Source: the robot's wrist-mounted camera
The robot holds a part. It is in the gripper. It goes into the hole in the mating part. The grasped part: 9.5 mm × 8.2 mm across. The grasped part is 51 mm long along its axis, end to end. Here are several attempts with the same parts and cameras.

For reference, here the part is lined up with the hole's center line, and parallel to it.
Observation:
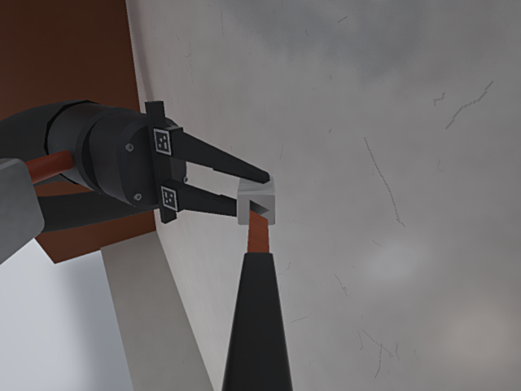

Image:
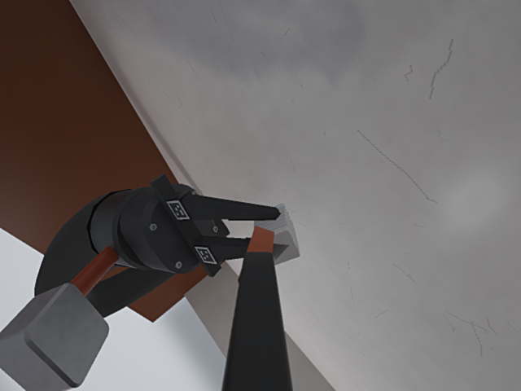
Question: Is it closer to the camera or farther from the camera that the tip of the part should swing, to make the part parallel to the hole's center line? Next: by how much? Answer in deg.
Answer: Closer, 11°
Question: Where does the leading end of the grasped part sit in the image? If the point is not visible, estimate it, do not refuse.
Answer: [263, 233]
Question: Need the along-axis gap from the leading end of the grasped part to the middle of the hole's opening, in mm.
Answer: 3 mm

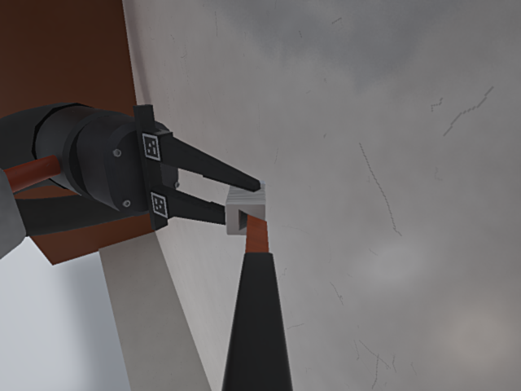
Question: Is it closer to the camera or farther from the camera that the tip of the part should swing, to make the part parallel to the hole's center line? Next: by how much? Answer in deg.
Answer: Closer, 3°
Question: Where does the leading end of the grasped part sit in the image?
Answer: [255, 222]
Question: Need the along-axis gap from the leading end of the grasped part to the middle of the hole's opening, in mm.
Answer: 2 mm

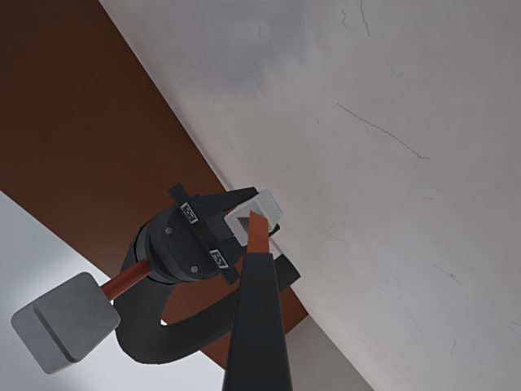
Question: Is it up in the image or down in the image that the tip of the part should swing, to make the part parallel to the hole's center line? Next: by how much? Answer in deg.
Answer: Down, 10°
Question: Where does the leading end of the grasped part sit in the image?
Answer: [255, 218]
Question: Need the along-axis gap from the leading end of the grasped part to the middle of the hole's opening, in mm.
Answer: 3 mm

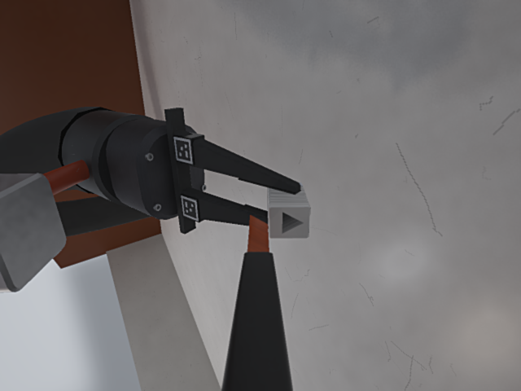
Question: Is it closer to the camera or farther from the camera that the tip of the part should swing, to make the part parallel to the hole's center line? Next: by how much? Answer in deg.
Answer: Closer, 3°
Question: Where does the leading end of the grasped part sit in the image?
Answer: [256, 223]
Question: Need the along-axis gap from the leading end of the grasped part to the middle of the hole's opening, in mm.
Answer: 0 mm

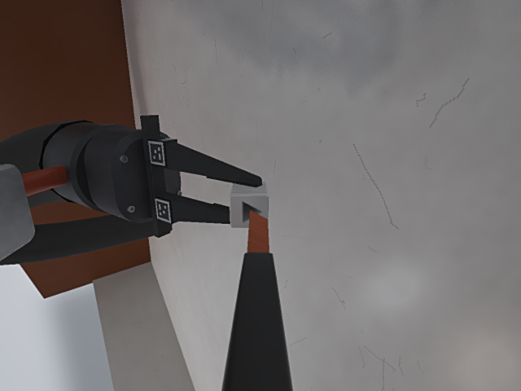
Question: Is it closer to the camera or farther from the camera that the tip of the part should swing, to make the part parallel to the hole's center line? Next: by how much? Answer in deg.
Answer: Farther, 6°
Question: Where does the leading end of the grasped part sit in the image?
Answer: [255, 218]
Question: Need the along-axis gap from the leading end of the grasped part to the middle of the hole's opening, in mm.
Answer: 9 mm
